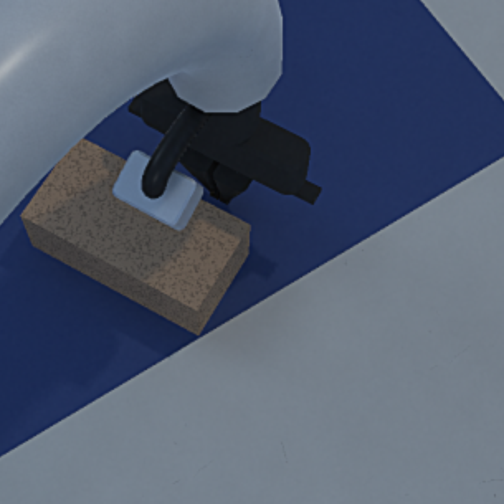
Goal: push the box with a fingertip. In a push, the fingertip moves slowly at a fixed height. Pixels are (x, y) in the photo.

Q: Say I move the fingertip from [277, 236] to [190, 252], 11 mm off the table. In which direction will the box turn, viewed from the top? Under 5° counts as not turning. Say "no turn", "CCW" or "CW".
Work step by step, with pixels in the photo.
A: In the photo, it goes mostly left.
The center of mass is at [137, 235]. Projected to the push's height, it's at [139, 243].
The push's line passes below the center of mass.
Pushing left, below the center of mass, turns it clockwise.
Answer: CW
